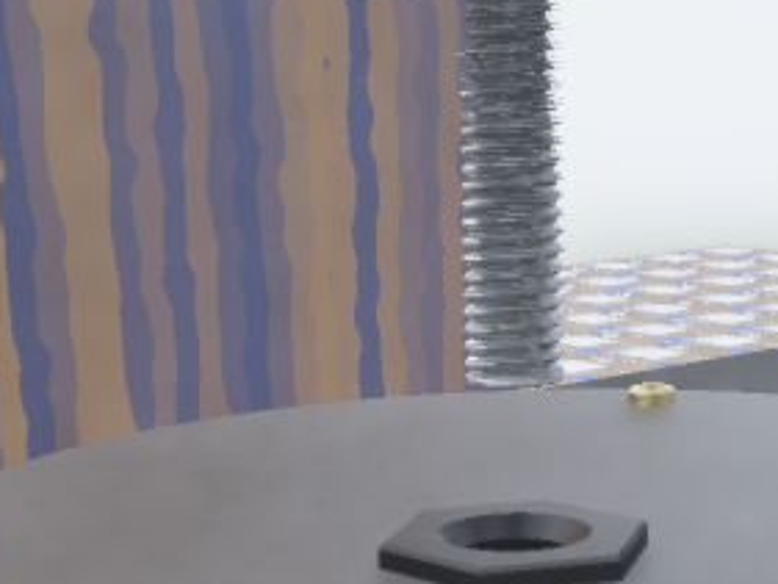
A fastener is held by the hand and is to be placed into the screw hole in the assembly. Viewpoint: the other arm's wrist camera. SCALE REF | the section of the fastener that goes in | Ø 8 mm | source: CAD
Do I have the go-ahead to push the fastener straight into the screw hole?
Yes. It's lined up and straight, so push it straight in.
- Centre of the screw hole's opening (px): [515, 531]
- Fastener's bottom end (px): [515, 380]
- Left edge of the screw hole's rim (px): [458, 532]
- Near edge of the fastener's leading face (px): [515, 389]
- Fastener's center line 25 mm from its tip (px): [511, 28]
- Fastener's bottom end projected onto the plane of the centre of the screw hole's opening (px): [516, 532]
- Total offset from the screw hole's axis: 0 mm
